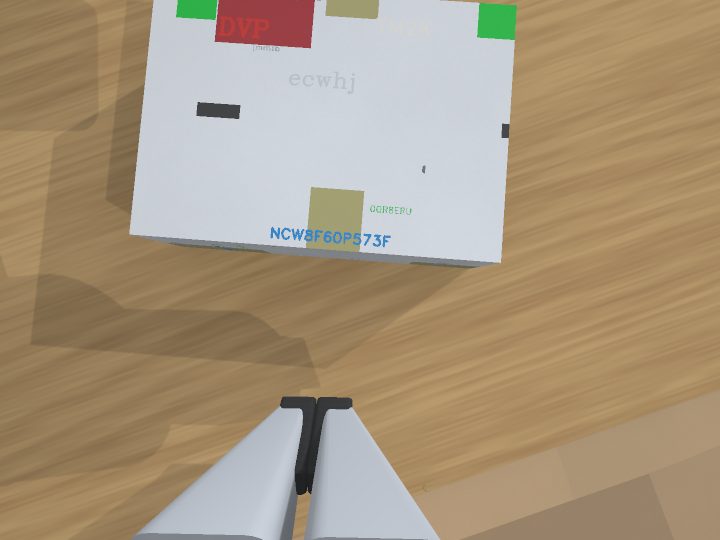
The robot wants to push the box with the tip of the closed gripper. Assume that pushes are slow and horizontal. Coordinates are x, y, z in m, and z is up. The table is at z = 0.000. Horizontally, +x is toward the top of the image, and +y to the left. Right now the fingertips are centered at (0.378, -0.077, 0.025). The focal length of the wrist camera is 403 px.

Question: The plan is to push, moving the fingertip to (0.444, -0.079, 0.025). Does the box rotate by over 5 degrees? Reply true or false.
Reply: false
